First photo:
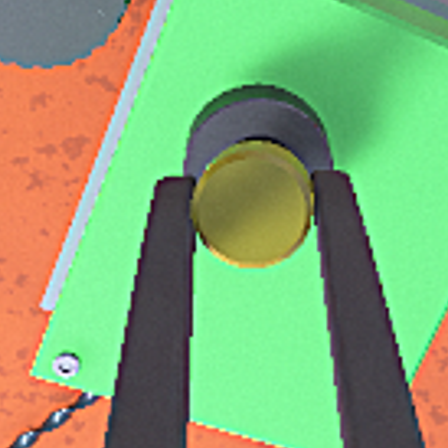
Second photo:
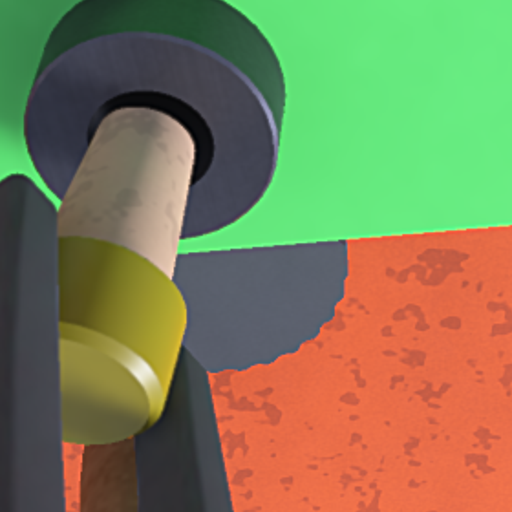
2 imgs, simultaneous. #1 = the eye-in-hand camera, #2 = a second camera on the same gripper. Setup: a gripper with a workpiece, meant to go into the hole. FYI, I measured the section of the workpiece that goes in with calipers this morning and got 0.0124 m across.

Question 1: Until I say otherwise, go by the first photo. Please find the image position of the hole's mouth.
(259, 170)

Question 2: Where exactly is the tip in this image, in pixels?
(263, 173)

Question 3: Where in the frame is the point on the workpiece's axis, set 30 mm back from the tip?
(253, 209)

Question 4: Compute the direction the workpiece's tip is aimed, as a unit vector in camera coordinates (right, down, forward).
[-0.11, -0.19, 0.98]

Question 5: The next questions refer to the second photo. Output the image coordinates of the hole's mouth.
(150, 143)

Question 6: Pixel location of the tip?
(146, 143)

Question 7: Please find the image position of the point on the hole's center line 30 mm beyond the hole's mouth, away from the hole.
(105, 343)

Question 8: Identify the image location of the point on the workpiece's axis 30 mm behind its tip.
(69, 376)

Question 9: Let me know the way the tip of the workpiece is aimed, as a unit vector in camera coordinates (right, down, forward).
[0.13, -0.75, 0.65]

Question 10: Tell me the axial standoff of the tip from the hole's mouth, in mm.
1 mm

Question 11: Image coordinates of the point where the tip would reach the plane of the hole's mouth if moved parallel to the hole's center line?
(147, 138)

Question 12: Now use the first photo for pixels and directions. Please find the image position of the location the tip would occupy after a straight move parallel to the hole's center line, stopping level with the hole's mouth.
(263, 171)

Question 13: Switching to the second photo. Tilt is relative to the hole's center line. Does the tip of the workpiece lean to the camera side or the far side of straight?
It leans to the camera side, by 9.6°.

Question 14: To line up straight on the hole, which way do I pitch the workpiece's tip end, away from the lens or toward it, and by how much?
Away from the lens, 9.6°

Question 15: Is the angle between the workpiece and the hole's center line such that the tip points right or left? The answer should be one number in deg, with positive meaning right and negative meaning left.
3.7

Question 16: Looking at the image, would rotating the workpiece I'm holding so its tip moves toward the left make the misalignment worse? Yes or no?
No
